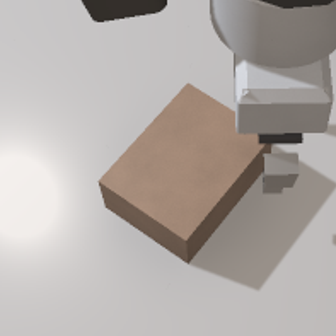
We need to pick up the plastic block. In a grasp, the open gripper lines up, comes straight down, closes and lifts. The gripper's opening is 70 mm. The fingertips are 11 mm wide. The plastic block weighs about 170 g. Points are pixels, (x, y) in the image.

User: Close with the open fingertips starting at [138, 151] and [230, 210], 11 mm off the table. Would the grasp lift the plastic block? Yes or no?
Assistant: Yes
